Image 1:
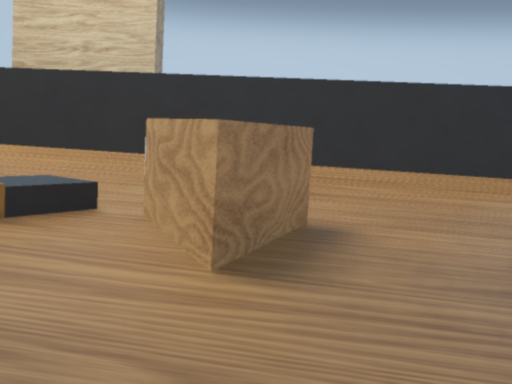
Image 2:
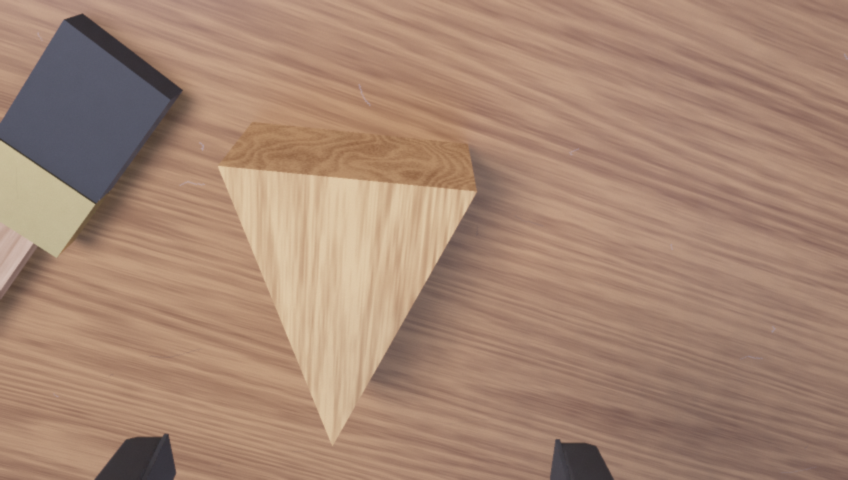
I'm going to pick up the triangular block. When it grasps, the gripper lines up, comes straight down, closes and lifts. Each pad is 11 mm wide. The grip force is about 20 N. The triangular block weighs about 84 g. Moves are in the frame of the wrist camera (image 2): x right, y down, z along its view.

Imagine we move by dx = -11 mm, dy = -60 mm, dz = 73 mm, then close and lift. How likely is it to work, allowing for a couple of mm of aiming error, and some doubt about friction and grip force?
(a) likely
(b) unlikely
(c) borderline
c
